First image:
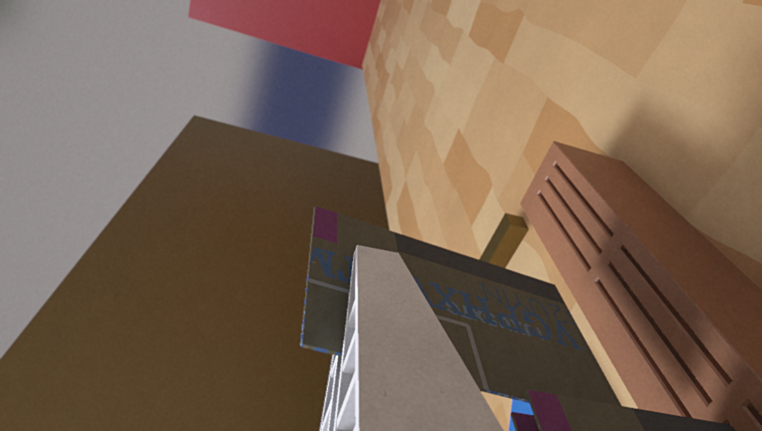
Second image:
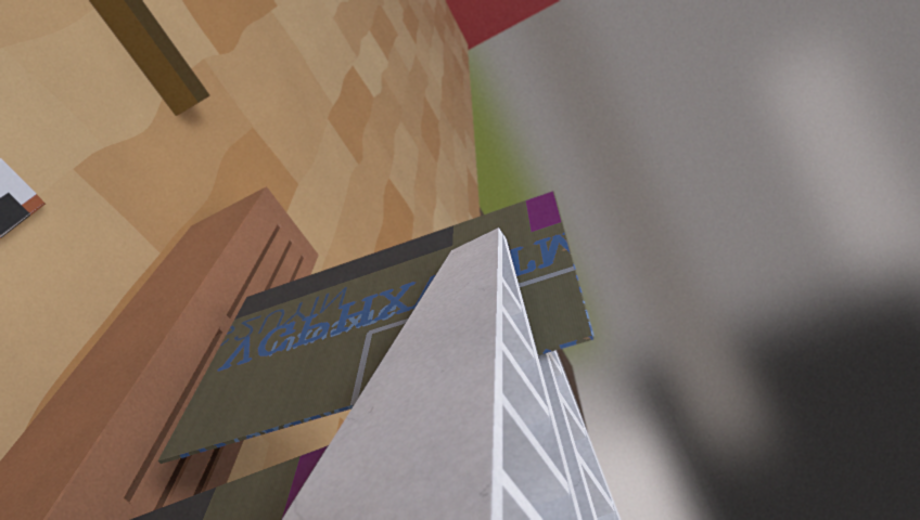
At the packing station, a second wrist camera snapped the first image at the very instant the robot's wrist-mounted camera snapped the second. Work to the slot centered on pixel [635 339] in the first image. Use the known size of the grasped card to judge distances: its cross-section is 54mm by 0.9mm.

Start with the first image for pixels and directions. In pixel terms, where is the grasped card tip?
(587, 345)

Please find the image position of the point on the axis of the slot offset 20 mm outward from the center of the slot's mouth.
(576, 327)

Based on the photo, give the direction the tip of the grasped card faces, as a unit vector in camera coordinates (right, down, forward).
[0.92, 0.31, 0.26]

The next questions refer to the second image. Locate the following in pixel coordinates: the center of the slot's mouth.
(183, 401)

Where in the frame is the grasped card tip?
(209, 366)

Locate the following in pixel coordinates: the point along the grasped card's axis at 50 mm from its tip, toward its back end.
(407, 303)

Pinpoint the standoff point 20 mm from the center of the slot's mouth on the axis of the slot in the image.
(249, 372)

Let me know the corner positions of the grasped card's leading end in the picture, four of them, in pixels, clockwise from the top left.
(244, 300), (246, 302), (162, 458), (159, 455)

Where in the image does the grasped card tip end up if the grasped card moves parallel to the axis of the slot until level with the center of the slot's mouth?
(166, 386)

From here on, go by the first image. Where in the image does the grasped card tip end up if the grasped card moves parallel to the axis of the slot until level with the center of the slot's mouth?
(625, 353)

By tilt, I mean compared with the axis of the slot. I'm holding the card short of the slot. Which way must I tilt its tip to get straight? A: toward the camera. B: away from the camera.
A

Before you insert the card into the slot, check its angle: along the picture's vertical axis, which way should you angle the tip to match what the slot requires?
Up

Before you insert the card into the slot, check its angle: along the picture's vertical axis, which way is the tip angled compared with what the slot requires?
Down

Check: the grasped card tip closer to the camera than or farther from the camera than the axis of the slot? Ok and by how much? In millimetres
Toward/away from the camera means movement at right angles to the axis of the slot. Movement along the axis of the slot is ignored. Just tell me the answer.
Farther, 3.5 mm

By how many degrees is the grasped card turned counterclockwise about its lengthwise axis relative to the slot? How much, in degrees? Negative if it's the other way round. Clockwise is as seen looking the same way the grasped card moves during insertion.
0.0
